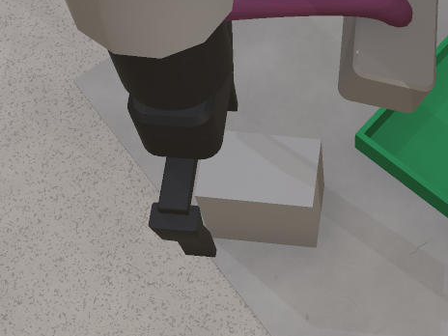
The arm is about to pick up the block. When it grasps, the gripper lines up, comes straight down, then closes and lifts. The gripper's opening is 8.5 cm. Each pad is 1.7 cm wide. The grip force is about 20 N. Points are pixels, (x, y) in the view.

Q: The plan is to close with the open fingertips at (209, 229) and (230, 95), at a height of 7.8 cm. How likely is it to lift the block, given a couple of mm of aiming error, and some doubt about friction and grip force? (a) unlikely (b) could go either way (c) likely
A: a
